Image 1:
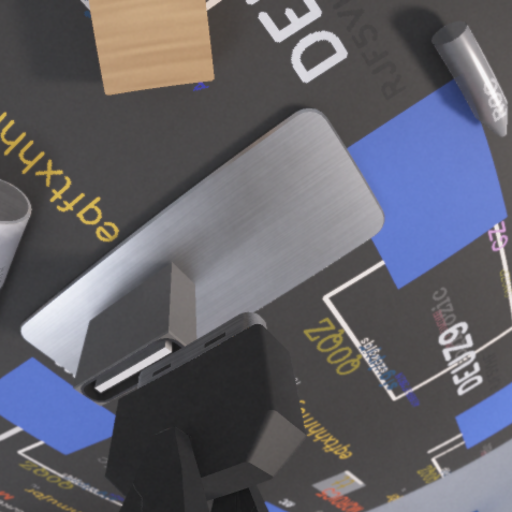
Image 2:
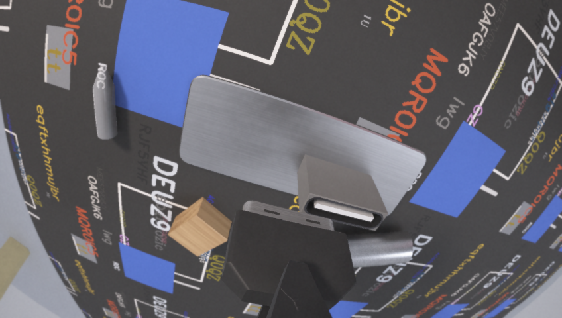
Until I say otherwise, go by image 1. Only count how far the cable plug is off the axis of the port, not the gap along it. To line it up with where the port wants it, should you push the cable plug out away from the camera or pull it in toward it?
Push out

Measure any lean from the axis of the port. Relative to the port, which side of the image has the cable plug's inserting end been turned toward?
Right

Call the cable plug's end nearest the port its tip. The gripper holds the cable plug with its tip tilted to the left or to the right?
The tip is tilted to the right.

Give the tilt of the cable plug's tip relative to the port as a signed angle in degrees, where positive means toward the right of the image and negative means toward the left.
+2°

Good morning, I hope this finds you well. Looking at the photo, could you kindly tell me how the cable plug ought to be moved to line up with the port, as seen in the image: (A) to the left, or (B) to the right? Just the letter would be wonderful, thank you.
A

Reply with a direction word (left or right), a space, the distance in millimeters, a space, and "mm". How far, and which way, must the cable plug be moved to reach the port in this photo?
left 16.3 mm
